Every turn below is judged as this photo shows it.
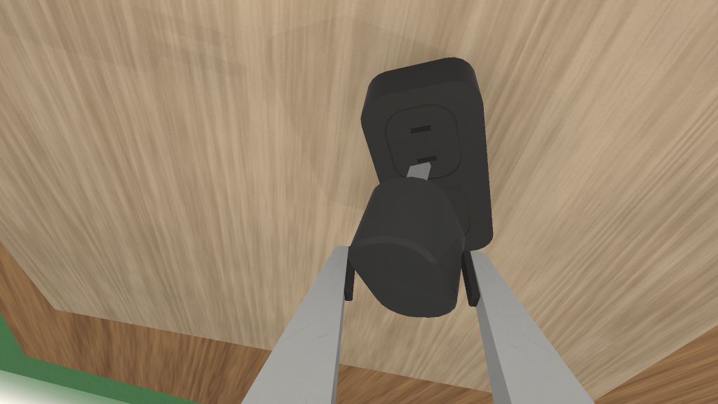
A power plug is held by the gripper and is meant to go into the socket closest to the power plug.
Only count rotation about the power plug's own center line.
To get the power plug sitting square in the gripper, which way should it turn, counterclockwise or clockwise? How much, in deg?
clockwise, 28°
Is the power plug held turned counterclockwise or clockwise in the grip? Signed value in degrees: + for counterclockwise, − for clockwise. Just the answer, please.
28
